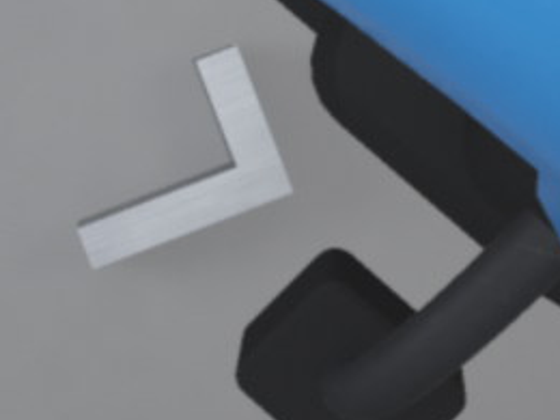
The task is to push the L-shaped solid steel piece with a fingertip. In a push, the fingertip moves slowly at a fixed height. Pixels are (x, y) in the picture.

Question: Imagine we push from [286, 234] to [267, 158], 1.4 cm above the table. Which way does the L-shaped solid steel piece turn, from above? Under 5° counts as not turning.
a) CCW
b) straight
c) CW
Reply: a
